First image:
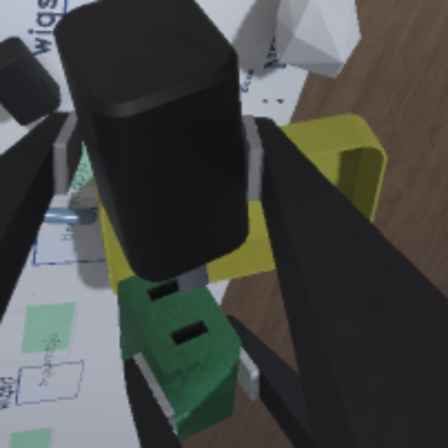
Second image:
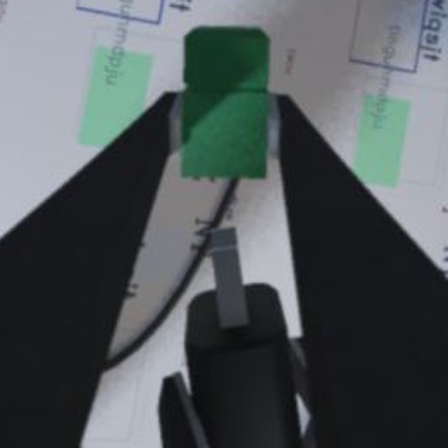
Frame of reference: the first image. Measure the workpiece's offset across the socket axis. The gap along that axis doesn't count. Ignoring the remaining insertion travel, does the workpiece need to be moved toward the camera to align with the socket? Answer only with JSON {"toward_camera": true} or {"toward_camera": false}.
{"toward_camera": false}
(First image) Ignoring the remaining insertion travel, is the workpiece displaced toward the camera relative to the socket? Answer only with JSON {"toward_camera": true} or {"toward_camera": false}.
{"toward_camera": true}
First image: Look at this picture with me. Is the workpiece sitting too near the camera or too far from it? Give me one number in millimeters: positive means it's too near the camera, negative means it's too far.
+1.6 mm
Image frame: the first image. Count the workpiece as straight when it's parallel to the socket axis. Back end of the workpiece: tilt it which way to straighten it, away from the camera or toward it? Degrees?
Away from the camera, 6°
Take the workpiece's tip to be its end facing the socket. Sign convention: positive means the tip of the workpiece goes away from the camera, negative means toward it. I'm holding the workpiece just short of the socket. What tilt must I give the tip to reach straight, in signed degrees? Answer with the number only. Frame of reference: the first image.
-6
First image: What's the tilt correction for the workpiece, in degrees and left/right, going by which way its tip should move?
7° left
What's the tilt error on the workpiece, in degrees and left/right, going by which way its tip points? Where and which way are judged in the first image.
7° right
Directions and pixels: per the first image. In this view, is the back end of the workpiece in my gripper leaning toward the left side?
Yes
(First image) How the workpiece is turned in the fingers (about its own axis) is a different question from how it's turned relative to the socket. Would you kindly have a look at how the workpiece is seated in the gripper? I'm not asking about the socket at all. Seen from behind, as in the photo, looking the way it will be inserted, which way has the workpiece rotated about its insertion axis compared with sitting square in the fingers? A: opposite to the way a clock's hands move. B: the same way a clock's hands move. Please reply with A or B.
A
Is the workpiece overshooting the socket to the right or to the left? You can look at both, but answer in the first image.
right
